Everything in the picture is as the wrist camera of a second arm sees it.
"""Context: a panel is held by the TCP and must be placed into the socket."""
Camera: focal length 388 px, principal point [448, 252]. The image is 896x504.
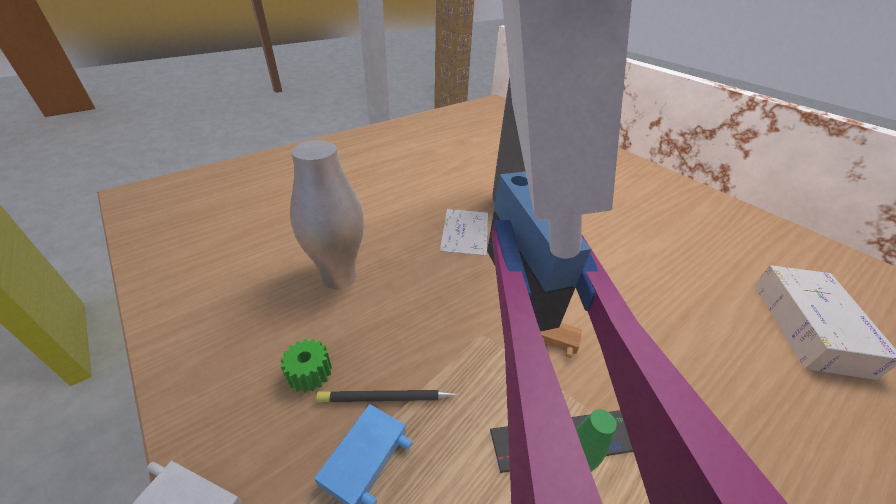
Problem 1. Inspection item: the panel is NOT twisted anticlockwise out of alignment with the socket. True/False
True
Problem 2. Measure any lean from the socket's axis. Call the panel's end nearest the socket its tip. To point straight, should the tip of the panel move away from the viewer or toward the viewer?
toward
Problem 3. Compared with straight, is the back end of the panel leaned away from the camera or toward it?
Toward the camera
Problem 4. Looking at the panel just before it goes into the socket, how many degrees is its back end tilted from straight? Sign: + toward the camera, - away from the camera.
+5°
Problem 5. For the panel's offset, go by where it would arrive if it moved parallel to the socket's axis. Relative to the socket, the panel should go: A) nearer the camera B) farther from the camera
B
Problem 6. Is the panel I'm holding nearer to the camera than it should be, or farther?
It's nearer than it should be.
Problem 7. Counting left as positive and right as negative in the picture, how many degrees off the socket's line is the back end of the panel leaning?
14°
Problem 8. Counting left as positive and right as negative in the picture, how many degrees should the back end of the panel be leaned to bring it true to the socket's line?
-14°
